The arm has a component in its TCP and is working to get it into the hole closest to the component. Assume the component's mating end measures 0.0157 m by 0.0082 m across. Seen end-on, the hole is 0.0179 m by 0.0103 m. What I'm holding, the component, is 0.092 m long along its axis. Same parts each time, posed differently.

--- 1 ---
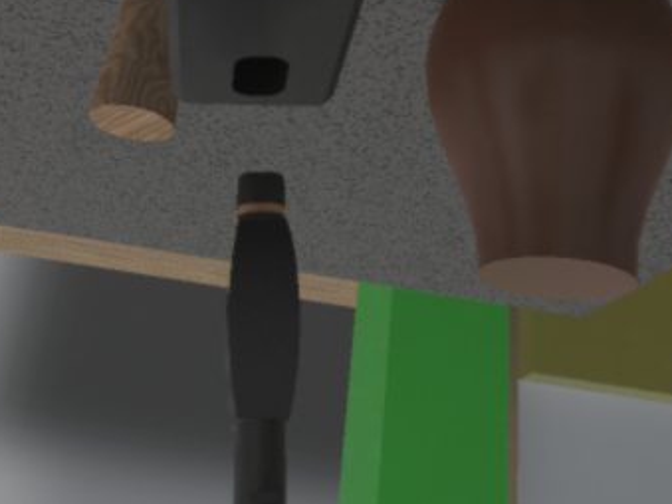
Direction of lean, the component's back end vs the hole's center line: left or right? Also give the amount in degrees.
0.0 degrees
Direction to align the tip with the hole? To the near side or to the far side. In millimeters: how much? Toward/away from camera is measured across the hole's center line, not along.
0.0 mm
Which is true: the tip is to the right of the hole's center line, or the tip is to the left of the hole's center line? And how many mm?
0.0 mm
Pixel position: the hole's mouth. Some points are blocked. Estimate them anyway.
[260, 77]
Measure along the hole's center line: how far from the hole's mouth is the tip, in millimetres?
21.2 mm

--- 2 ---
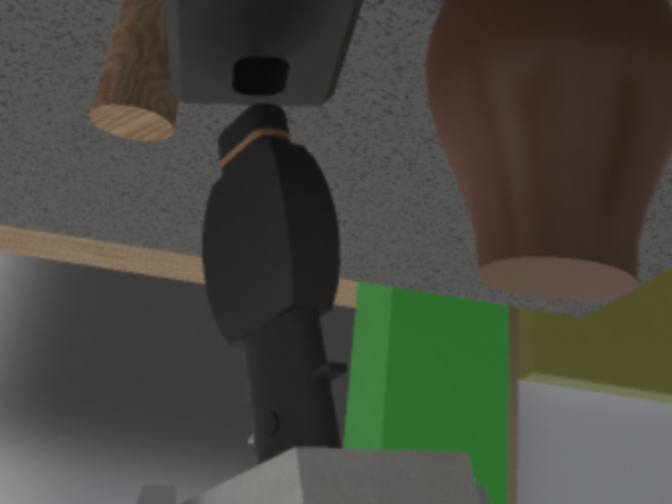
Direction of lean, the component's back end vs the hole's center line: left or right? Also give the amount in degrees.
Right, 7.2 degrees
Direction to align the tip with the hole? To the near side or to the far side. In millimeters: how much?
Near side, 4.3 mm
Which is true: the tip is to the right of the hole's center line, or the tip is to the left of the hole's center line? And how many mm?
Left, 1.6 mm
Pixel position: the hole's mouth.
[260, 77]
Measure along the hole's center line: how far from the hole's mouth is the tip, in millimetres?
7.9 mm

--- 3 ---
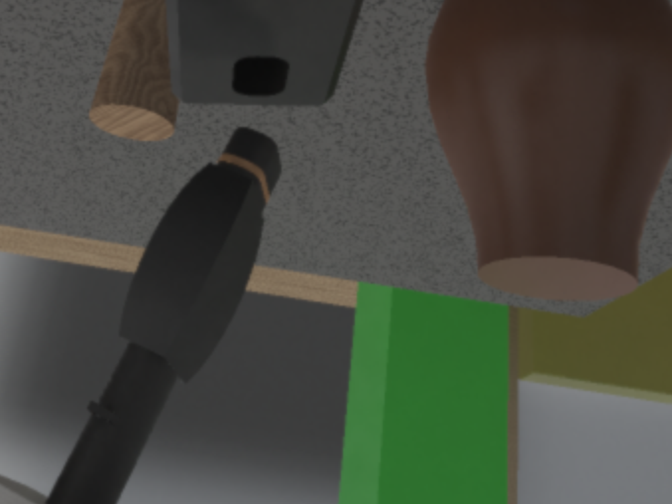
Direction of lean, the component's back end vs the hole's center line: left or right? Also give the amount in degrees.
Left, 25.0 degrees
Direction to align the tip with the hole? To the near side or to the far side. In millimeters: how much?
Far side, 5.1 mm
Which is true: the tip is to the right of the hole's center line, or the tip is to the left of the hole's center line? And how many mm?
0.0 mm
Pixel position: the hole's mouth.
[260, 77]
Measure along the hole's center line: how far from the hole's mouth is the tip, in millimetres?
16.4 mm

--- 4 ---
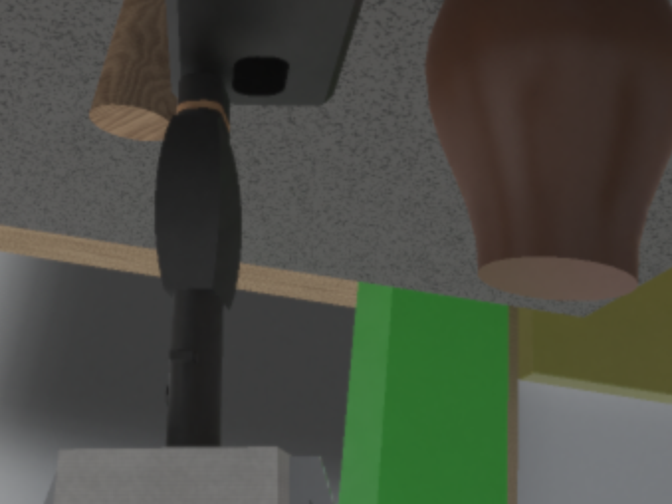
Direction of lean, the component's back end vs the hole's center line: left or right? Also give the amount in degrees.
0.0 degrees
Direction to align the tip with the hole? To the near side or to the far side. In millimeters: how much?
Near side, 1.7 mm
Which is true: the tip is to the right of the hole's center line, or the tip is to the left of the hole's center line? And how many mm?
Left, 10.3 mm
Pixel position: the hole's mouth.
[260, 77]
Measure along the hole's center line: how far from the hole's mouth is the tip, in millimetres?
2.0 mm

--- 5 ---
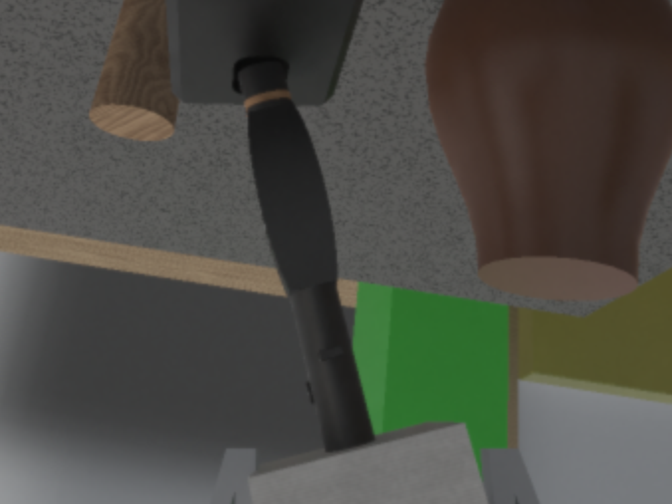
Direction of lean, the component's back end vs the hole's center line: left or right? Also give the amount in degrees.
Right, 12.8 degrees
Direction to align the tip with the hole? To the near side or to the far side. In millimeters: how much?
Far side, 4.9 mm
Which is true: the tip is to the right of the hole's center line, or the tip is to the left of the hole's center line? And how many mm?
Right, 0.2 mm
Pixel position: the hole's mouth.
[260, 77]
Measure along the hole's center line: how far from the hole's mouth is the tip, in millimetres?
2.4 mm
